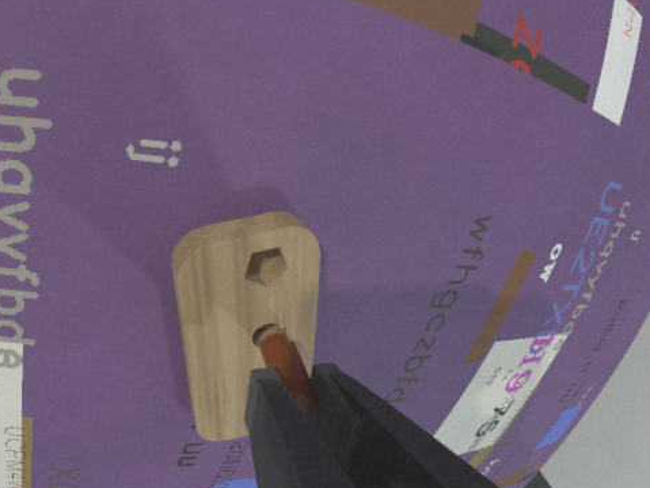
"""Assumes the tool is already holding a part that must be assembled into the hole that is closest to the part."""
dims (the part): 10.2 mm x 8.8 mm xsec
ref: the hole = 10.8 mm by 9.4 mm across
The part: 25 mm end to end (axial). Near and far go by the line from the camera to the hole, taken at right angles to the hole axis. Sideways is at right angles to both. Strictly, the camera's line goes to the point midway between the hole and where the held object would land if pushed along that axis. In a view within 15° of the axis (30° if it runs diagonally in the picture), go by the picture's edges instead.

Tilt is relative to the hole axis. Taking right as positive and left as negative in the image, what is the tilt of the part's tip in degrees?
4°
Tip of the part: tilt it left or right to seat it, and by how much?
Left by 4°
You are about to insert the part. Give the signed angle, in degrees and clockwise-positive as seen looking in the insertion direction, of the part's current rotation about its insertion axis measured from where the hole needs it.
+10°
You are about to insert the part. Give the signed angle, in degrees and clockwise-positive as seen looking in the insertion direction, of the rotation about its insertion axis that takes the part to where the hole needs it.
-10°
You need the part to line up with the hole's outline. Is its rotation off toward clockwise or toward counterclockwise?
It's off toward clockwise.
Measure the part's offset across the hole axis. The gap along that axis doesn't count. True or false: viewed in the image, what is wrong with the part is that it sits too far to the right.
True
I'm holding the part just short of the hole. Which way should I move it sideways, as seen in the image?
Left.
